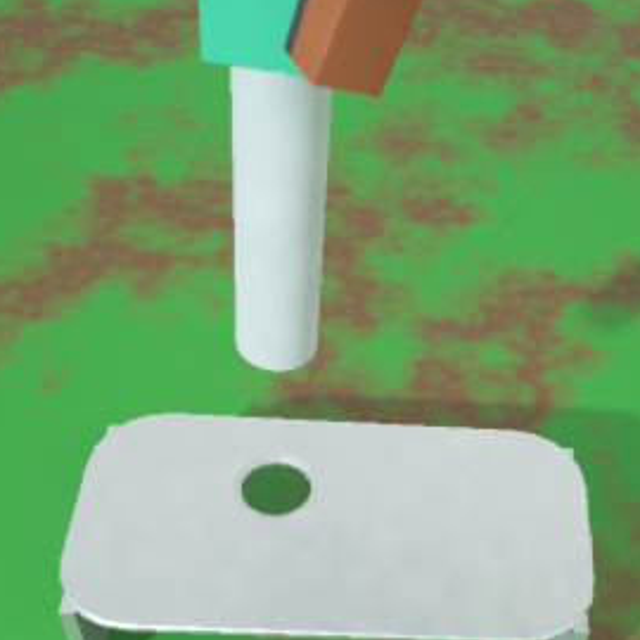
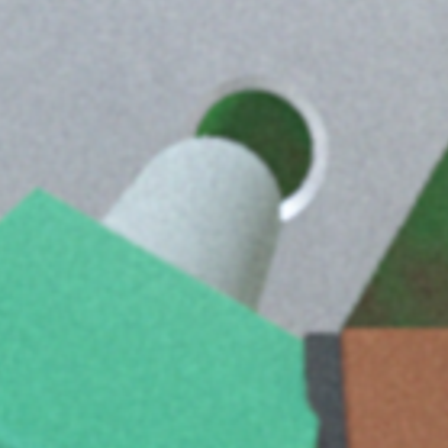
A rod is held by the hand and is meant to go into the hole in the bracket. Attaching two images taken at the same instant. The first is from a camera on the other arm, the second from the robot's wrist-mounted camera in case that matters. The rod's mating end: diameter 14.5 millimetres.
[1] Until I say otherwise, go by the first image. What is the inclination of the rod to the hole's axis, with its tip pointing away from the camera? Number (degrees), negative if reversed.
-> 2
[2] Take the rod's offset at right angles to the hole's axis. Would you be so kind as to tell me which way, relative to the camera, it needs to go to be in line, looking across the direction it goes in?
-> Away from the camera
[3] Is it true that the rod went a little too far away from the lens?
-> No
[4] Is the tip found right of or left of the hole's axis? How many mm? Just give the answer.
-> 2.5 mm right
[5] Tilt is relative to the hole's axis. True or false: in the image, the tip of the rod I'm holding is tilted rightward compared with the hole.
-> False
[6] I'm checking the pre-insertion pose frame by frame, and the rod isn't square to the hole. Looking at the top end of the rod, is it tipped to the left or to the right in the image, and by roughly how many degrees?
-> To the right, about 4°
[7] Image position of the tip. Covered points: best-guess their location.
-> (276, 342)
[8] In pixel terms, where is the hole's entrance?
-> (276, 485)
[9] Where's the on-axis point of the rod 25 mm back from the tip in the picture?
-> (279, 231)
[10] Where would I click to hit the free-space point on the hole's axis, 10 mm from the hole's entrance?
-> (273, 454)
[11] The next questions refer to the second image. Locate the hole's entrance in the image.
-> (253, 151)
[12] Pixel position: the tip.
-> (207, 213)
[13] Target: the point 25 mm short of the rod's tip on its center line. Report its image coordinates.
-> (175, 274)
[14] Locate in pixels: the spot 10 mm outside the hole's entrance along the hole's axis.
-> (251, 161)
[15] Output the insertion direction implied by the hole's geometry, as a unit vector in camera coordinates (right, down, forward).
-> [0.02, -0.29, 0.96]
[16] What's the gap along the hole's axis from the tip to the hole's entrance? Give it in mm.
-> 42.9 mm
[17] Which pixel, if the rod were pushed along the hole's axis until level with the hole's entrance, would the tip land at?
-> (225, 163)
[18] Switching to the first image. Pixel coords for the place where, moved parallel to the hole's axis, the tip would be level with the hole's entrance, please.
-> (288, 494)
